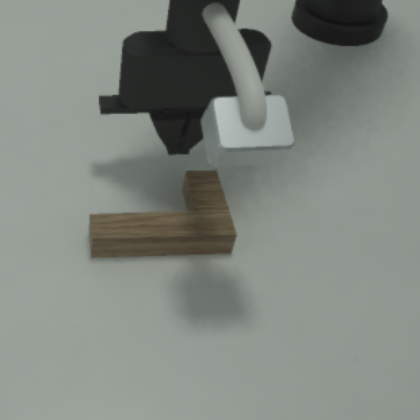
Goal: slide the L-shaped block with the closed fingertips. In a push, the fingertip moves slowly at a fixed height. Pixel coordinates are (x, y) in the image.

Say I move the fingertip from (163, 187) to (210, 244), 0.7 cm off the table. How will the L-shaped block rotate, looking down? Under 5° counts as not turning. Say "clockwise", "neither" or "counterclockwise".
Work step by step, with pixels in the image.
In the image, it goes mostly down.
The center of mass is at (173, 223).
The push's line passes right of the center of mass.
Pushing down, right of the center of mass, turns it clockwise.
Answer: clockwise
